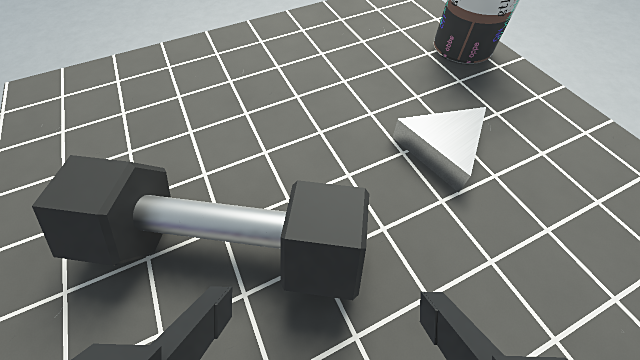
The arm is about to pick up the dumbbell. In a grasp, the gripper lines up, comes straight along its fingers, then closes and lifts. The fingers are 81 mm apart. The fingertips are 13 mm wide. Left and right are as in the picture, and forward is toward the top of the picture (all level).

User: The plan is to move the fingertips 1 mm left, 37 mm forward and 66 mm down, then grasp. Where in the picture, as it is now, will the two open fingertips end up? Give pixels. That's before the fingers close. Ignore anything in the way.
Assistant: [263, 265] and [382, 268]

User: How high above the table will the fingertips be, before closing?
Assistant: 8 mm

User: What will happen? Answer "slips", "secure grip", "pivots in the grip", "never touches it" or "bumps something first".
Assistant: pivots in the grip
